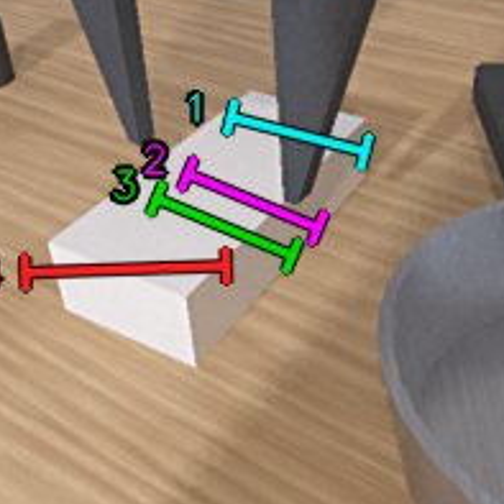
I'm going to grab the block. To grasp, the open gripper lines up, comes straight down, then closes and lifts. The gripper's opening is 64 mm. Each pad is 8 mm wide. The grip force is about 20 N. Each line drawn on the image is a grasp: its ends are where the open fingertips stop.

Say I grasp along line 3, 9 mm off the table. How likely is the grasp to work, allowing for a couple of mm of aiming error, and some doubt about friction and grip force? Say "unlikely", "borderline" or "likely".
likely
